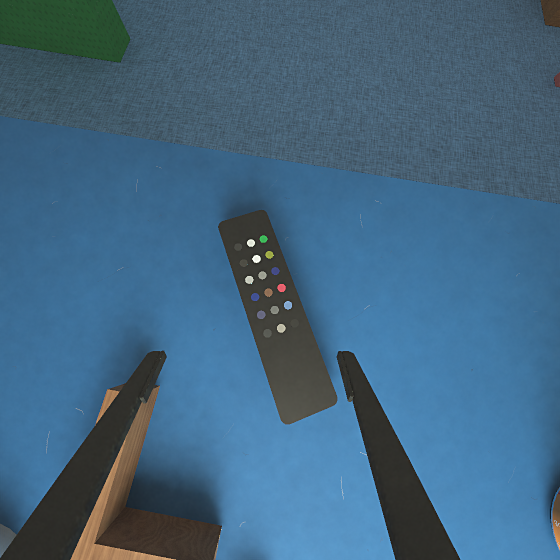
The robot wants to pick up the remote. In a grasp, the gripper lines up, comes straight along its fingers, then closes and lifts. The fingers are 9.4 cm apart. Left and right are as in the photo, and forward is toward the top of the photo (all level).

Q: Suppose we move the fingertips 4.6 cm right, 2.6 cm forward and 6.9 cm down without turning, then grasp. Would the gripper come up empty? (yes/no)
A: yes

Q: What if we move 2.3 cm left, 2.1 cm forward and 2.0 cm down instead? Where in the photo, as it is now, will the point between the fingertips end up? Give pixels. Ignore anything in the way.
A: (221, 317)

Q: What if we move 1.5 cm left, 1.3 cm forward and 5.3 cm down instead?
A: (239, 331)

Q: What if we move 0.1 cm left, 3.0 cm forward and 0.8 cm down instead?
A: (254, 301)
